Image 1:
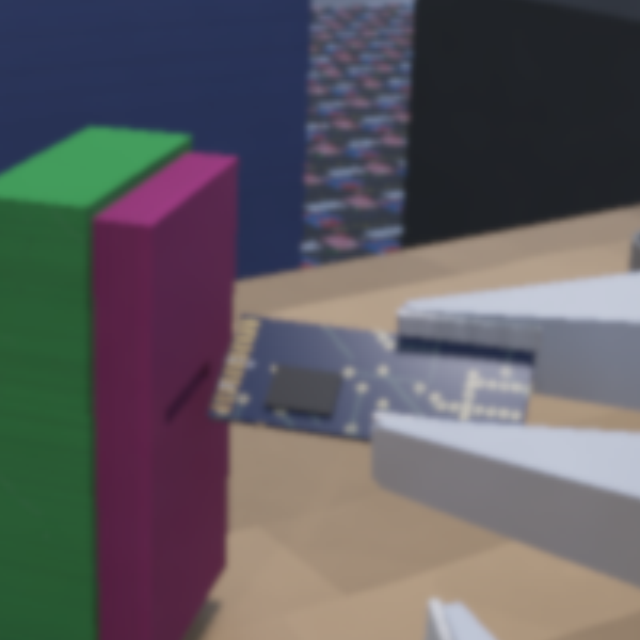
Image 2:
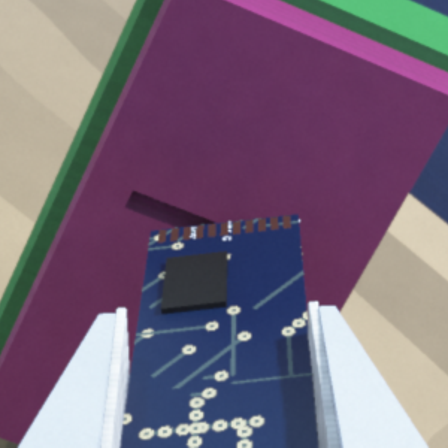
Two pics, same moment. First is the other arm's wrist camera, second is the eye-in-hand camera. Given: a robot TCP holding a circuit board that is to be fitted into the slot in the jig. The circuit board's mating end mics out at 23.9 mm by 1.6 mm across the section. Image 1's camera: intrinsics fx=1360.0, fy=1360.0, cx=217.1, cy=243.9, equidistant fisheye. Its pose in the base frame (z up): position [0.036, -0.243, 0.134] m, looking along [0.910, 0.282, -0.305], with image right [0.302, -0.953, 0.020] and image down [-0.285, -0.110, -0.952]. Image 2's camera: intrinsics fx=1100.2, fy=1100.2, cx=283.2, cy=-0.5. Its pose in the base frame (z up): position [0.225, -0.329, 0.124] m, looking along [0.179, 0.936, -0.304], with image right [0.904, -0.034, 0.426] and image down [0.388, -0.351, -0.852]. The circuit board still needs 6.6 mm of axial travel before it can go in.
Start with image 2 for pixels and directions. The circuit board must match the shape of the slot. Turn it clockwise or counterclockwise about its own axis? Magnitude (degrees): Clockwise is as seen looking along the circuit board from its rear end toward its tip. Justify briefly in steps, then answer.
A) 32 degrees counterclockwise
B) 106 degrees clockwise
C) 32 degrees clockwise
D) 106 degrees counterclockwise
Across its tip, its midline runs from (151, 234) to (298, 217)
Matched to the slot, that would run from (156, 199) to (292, 251)
So it's rolled about 32° counterclockwise
Final answer: C

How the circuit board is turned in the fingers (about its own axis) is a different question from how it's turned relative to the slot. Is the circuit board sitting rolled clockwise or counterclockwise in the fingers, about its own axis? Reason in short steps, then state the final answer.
Across its tip, its midline runs from (151, 234) to (298, 217)
Square in the fingers, that would run from (150, 226) to (299, 225)
So it's rolled about 7° counterclockwise
Final answer: Counterclockwise

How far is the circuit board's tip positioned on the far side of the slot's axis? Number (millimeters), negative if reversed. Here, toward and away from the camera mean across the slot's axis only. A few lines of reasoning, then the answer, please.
Image 2: tip at (225, 225), slot at (200, 226)
Image 1: tip at (225, 365), slot at (188, 392)
Let g be the gap along the axis, d the offset away from image 2's camera, and s the offset to the right in image 2
s ≈ 4.1 mm
In image 2 it looks -0.3 mm out along the axis: 0.53 g + 0.85 d - 0.02 s = -0.3
In image 1 it looks 6.2 mm out along the axis: 0.96 g + 0.21 d + 0.2 s = 6.2
Solving: g = 6.6 mm, d = -4.3 mm
Final answer: -4.3

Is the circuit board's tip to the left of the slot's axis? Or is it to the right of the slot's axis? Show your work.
Tip at (225, 225), slot at (200, 226)
Gap along the axis ≈ 6.6 mm
Pushed straight in, it lands at (225, 204)
Its miss has a component of 24.3 px right
Scale that way ≈ 5.97 px/mm
Offset = 24.3 / 5.97 = 4.1 mm
Final answer: Right

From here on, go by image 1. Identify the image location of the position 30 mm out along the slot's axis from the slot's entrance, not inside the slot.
(342, 414)

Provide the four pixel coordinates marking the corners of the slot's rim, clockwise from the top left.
(209, 358), (209, 375), (165, 428), (165, 410)

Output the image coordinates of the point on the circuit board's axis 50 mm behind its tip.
(489, 401)

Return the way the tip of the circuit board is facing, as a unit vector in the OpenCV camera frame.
[-0.95, -0.11, 0.28]

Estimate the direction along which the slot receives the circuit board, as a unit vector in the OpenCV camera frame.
[-0.95, -0.11, 0.28]

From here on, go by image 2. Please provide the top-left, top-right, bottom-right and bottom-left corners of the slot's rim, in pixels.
(132, 190), (275, 244), (265, 261), (124, 207)

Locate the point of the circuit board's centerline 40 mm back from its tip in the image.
(220, 396)

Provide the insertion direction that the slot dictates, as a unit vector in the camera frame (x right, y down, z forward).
[-0.03, -0.35, 0.94]

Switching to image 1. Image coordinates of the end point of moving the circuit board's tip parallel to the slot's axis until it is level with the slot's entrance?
(192, 360)
